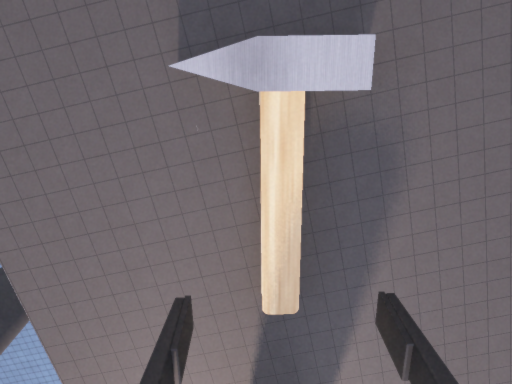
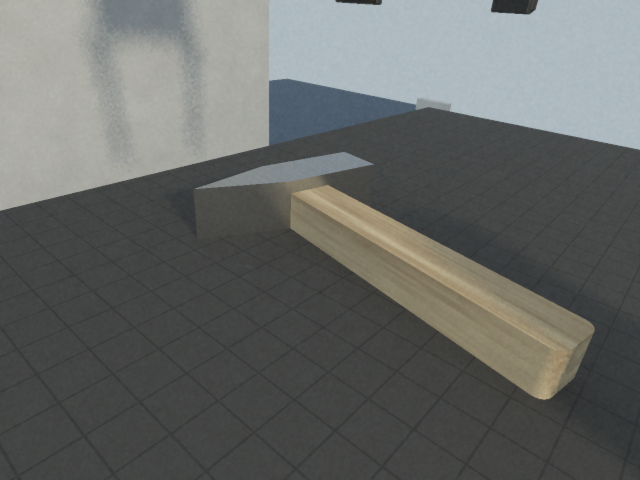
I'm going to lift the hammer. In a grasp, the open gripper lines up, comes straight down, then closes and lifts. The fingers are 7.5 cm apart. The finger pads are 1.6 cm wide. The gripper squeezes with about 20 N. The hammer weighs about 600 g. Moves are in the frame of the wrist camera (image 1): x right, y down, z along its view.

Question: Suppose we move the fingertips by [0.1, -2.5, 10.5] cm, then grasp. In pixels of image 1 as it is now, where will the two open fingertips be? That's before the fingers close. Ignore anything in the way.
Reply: [219, 226] and [328, 224]

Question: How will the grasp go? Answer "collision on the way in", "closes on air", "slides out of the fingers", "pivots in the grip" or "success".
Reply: pivots in the grip
